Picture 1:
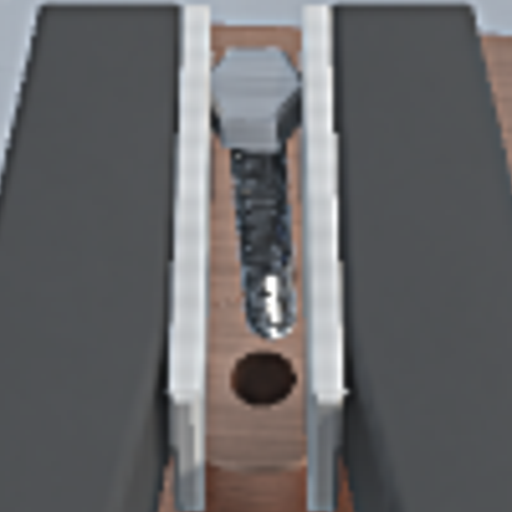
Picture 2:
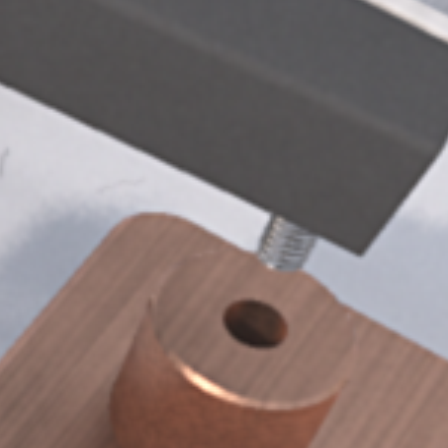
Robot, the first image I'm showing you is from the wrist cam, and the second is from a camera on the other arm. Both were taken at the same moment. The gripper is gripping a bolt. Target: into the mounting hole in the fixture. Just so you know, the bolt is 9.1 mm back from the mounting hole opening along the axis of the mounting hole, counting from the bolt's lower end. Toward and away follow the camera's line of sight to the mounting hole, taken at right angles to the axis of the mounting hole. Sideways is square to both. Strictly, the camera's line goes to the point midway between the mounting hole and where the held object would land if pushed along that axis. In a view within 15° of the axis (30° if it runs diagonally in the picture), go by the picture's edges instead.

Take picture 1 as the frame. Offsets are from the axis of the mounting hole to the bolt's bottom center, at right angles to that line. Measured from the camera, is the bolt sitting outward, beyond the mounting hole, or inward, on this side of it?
Inward
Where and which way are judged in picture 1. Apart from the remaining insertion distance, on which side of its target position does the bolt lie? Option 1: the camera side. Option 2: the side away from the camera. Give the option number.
1
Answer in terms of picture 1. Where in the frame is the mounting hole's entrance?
x=263, y=378
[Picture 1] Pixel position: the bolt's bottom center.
x=271, y=319
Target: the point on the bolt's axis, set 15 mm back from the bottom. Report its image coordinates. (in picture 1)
x=261, y=198
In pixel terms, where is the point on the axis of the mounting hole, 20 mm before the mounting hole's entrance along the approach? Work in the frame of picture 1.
x=250, y=227
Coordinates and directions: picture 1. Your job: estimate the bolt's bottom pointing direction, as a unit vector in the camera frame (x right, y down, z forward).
[0.05, 0.63, 0.78]
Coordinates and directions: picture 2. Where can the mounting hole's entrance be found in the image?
x=255, y=323
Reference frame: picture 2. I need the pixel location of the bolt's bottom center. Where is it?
x=280, y=255
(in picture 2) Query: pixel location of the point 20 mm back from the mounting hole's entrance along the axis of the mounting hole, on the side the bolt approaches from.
x=342, y=150
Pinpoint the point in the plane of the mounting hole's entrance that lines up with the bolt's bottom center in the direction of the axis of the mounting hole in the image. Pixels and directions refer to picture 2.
x=244, y=328
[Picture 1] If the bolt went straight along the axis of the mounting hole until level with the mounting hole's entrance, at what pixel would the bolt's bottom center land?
x=276, y=384
